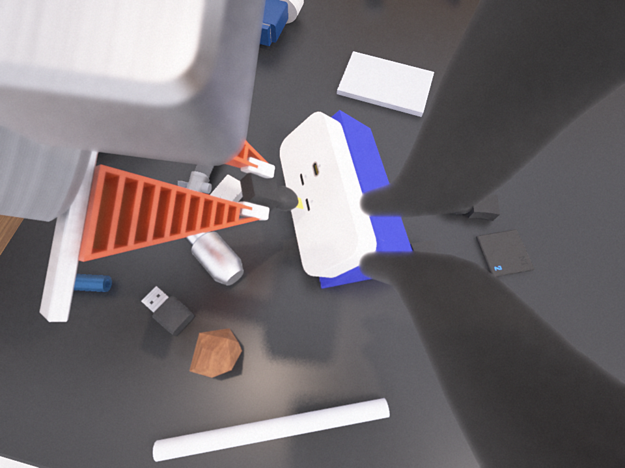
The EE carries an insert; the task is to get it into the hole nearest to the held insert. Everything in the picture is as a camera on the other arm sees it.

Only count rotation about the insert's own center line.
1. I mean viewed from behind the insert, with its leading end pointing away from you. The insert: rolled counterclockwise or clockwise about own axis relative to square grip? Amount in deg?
Counterclockwise, 29°

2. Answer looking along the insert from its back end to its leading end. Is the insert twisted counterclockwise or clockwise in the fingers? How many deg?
Counterclockwise, 29°
